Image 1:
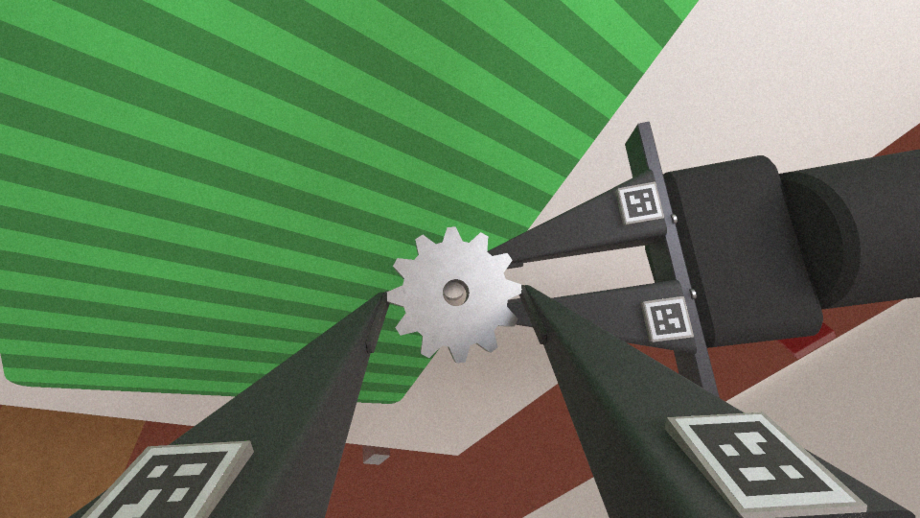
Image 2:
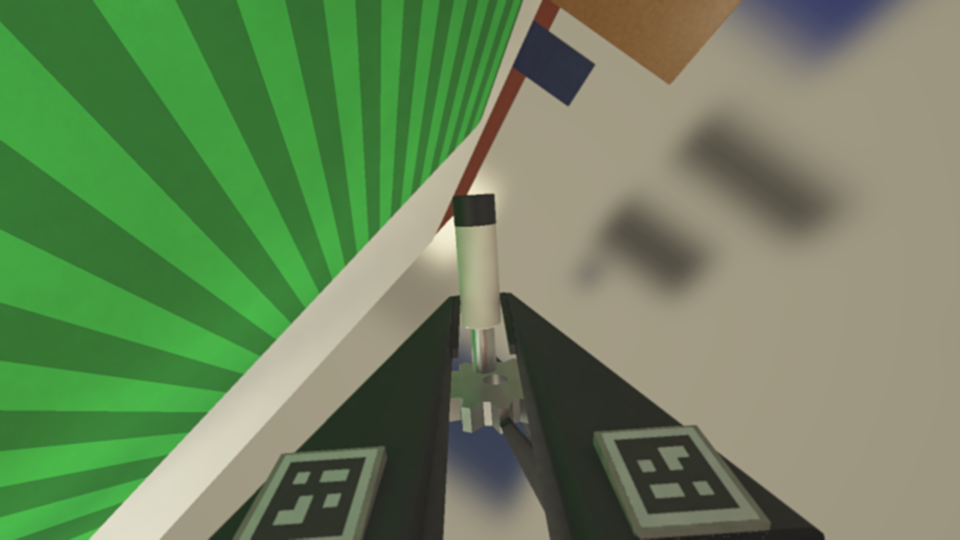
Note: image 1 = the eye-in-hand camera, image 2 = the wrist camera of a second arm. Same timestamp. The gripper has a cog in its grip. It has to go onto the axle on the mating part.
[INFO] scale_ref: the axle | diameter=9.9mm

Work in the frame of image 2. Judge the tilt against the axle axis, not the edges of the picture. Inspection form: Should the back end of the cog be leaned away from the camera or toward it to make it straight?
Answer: The back end should be leaned 6° away from the camera.
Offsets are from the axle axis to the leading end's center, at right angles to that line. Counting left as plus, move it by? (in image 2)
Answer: 4 mm
